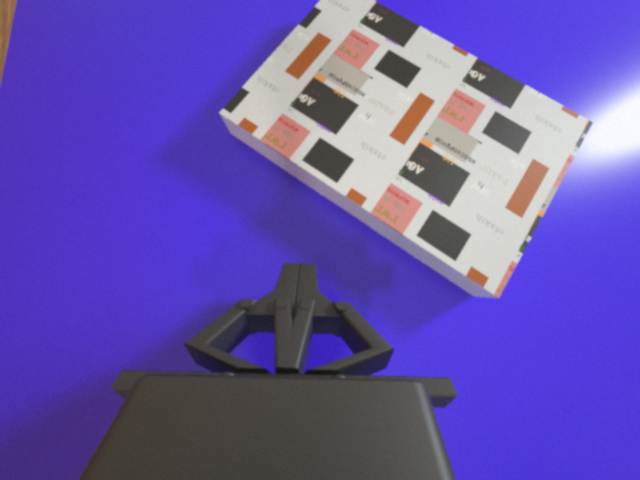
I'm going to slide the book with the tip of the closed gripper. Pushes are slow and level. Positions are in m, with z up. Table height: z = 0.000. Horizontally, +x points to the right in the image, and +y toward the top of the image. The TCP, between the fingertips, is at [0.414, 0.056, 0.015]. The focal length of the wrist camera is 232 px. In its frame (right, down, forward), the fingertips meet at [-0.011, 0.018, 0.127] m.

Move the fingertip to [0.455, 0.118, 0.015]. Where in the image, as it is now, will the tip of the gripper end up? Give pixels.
[370, 167]

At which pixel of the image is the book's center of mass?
[401, 128]

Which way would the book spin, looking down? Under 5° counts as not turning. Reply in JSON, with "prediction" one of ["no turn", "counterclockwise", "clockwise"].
{"prediction": "no turn"}
